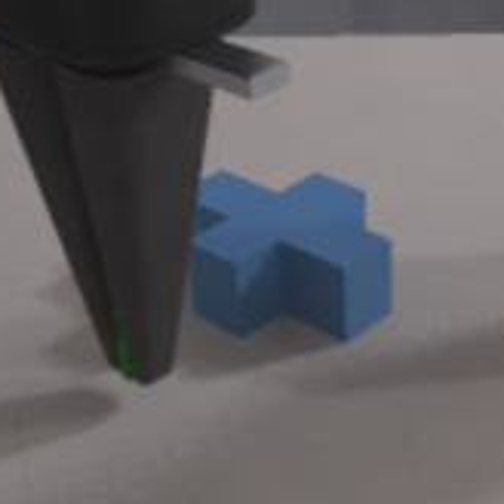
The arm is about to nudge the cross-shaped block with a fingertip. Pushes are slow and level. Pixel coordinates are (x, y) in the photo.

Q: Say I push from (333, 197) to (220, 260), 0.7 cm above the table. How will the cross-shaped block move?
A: It slides, and turns counterclockwise by about 40° (seen from above).
